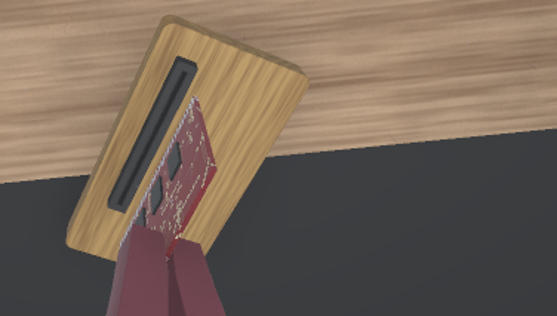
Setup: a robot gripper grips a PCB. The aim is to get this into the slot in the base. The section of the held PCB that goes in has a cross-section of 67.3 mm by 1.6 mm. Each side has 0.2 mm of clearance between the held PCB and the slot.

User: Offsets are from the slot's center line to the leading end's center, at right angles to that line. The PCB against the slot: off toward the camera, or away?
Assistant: toward the camera
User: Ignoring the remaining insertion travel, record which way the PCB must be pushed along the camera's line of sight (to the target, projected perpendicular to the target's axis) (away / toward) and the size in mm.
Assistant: Away, 2.1 mm
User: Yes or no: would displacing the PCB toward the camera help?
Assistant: No
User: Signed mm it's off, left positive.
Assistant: -1.2 mm
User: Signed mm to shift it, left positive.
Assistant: 1.2 mm
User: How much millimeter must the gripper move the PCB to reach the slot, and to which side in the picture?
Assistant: 1.2 mm to the left
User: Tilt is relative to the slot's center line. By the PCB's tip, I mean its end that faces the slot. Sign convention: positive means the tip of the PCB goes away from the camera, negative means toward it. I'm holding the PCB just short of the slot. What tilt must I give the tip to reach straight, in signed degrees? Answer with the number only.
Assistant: -3
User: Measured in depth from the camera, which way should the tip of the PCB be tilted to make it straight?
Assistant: Toward the camera
